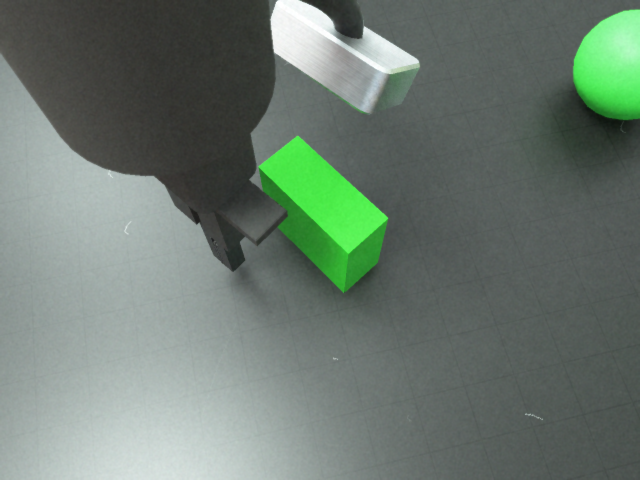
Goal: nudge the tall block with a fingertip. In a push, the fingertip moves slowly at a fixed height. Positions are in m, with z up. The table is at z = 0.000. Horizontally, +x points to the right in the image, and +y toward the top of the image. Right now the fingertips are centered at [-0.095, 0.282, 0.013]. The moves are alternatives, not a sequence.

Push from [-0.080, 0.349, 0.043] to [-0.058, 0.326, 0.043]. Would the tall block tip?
No

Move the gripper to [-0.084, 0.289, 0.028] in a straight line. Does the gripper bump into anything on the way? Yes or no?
No

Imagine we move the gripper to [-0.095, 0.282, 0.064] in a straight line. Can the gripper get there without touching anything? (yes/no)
yes

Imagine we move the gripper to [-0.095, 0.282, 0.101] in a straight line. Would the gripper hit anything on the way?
No.
